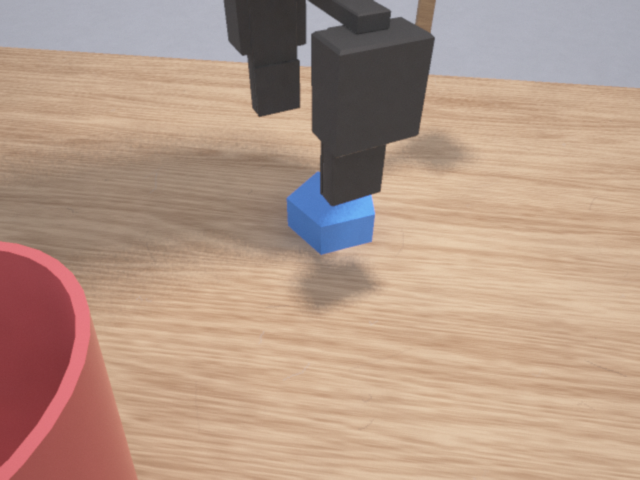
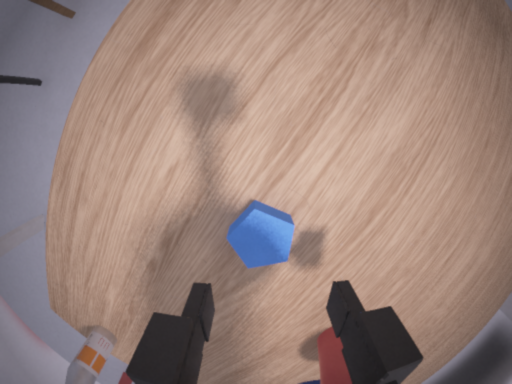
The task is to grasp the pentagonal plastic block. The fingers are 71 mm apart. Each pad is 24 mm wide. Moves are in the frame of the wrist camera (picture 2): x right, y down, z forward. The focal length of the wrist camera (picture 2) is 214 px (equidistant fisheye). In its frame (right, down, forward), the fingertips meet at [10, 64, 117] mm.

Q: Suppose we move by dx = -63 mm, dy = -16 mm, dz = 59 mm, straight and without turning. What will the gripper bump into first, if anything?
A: The pentagonal plastic block
